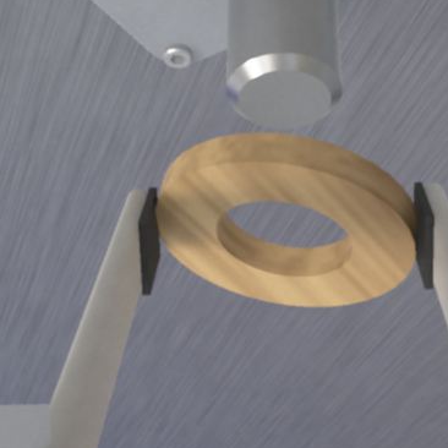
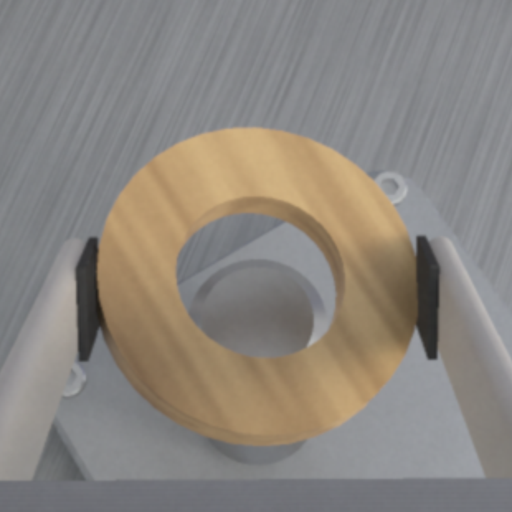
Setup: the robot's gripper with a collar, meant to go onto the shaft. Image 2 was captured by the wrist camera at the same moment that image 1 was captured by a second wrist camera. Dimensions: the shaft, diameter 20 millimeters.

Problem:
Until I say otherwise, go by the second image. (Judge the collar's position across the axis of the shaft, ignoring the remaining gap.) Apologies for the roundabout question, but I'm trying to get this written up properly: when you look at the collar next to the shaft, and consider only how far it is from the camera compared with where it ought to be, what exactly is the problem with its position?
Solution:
It's too close to the camera
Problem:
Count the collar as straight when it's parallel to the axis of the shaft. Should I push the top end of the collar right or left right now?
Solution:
Left
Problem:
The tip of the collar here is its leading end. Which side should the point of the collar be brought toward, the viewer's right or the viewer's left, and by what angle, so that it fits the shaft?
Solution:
The viewer's right, 10°
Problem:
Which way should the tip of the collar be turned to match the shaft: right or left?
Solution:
Right
